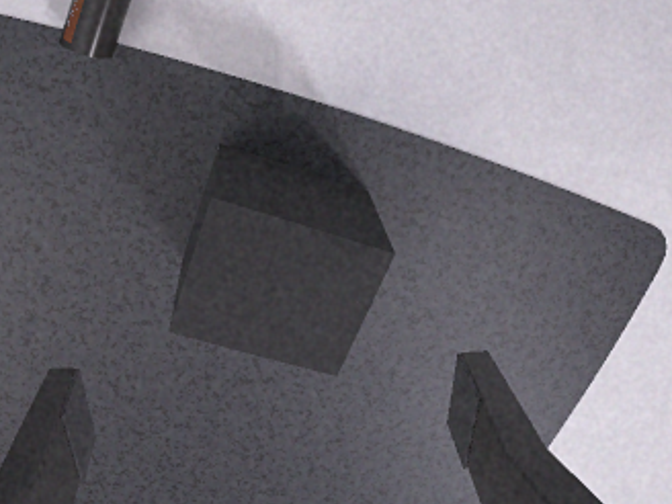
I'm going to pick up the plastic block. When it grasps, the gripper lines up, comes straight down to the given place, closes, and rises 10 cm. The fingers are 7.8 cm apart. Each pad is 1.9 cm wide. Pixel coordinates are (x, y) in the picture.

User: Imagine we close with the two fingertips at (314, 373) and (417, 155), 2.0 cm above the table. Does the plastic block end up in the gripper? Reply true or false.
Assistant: true
